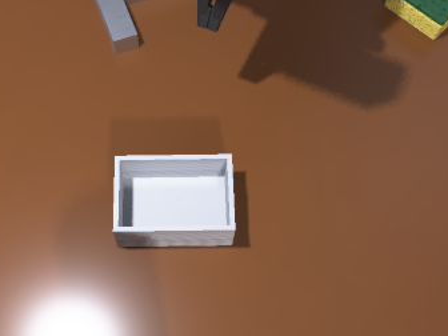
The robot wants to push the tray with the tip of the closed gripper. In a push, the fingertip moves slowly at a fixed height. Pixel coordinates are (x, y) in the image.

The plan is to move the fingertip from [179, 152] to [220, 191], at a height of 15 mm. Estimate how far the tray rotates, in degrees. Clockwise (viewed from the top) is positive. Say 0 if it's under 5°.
26
